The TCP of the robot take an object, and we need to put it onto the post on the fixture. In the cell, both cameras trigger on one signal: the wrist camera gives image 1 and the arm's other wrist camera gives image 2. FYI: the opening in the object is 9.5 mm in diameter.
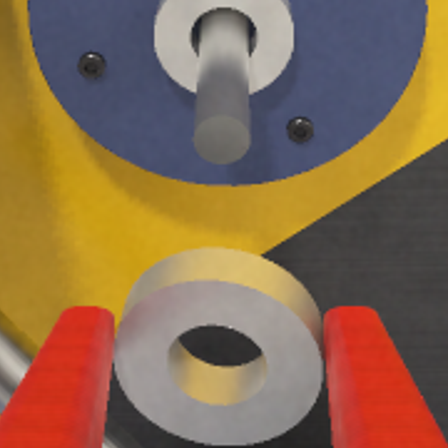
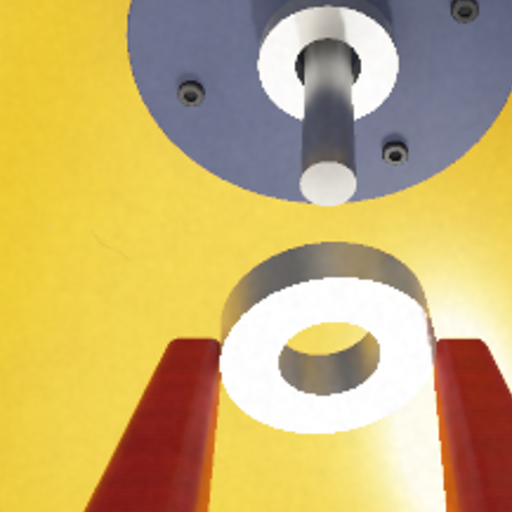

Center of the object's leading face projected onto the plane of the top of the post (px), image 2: (324, 152)
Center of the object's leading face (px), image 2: (324, 318)
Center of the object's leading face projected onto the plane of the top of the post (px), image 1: (225, 174)
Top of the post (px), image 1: (221, 140)
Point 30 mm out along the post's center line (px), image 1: (217, 325)
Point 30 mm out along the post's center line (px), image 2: (328, 395)
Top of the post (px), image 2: (328, 184)
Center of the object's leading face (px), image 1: (222, 328)
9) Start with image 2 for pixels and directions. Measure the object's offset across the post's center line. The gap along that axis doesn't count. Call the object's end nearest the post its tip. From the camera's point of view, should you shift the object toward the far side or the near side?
The far side
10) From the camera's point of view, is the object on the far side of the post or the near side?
The near side
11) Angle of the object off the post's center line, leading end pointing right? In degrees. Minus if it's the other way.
-6
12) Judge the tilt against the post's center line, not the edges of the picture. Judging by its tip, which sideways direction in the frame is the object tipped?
Left
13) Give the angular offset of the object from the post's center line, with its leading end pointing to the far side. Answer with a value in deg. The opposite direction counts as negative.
0
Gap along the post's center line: 25.3 mm
